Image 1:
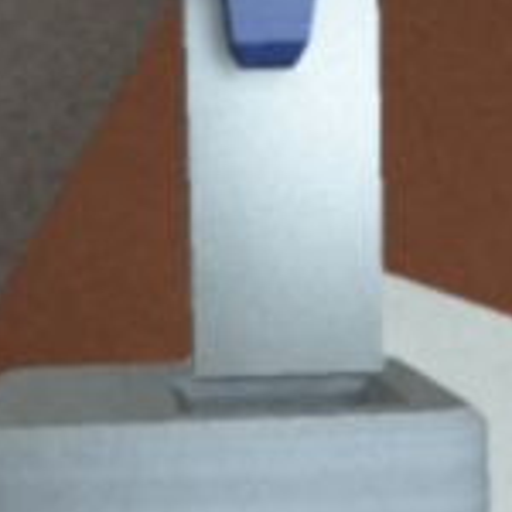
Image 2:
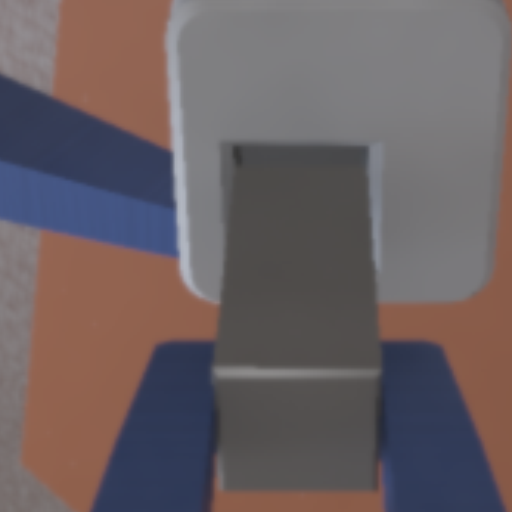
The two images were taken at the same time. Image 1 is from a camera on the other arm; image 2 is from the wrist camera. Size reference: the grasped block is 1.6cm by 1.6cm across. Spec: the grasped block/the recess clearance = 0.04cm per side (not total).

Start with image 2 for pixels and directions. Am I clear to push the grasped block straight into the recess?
Yes. It's lined up and straight, so guide it straight in.
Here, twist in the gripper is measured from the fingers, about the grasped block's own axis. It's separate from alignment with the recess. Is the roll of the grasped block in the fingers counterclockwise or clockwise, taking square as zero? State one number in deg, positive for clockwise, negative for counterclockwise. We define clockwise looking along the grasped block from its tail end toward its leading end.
0
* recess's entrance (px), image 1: [282, 390]
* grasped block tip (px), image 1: [280, 367]
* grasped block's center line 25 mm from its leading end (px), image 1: [273, 91]
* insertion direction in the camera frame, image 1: [0.03, 1.00, 0.03]
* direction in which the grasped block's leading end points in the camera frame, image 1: [0.03, 1.00, 0.04]
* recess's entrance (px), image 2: [301, 209]
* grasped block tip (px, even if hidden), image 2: [301, 218]
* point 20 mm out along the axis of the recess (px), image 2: [301, 314]
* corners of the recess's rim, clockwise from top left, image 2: [232, 152], [370, 152], [367, 263], [236, 264]
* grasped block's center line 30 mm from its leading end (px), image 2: [298, 392]
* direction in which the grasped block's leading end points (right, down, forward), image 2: [0.02, -0.45, 0.89]
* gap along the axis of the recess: 2.1 mm
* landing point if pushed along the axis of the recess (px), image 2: [301, 208]
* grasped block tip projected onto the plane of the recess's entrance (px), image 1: [280, 390]
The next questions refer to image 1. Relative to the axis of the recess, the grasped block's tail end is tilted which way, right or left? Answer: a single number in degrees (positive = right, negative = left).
0
